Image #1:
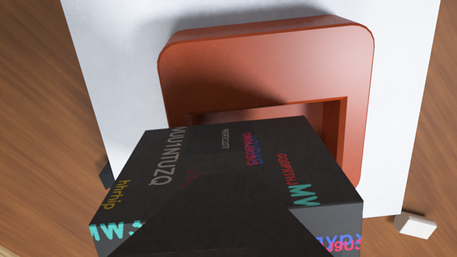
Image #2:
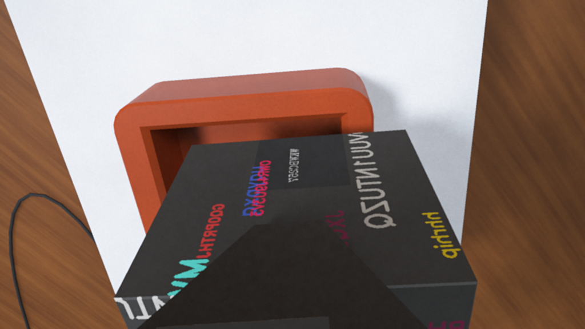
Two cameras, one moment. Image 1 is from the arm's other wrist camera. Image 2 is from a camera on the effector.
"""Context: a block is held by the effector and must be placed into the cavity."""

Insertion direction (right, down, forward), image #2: [0.06, -0.45, 0.89]
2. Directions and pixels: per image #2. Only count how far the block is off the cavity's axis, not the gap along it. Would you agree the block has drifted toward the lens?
Yes
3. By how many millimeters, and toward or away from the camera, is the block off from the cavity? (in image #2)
4.7 mm toward the camera.
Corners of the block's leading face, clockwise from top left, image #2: (192, 144), (405, 128), (400, 236), (217, 246)
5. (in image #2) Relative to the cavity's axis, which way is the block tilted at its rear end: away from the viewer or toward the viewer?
Away
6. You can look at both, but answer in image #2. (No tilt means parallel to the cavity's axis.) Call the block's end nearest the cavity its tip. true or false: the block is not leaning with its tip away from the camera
true
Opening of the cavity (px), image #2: (250, 181)
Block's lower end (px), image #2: (302, 193)
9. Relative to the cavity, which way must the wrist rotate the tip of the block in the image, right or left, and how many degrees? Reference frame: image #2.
Right, 2 degrees
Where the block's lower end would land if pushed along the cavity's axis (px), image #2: (303, 179)
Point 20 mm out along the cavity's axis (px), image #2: (240, 216)
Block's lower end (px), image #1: (229, 167)
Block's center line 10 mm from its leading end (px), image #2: (302, 213)
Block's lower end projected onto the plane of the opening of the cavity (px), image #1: (228, 155)
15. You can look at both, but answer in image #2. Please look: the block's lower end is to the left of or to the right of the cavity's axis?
Right
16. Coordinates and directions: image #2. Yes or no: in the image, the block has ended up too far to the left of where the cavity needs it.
No
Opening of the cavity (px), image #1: (268, 151)
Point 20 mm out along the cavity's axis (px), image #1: (277, 179)
